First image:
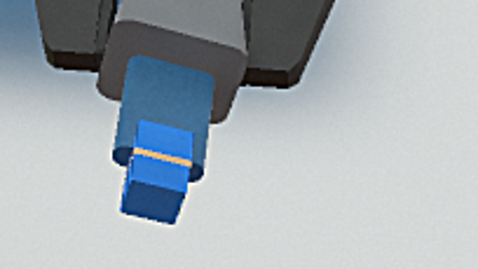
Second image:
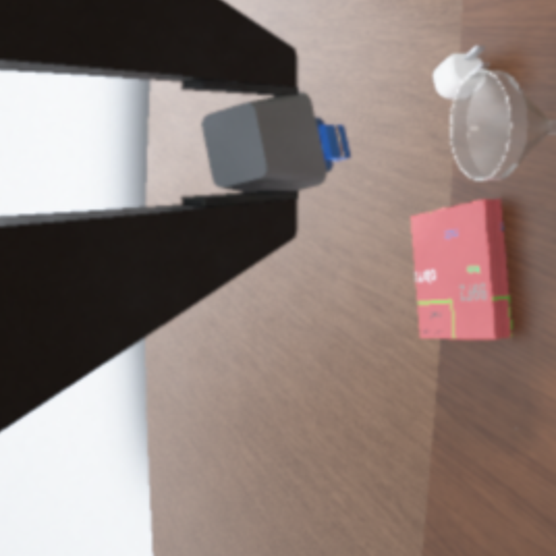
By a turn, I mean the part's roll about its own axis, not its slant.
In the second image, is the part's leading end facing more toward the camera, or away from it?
away
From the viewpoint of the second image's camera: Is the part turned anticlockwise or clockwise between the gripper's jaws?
anticlockwise
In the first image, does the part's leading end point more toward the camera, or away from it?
toward
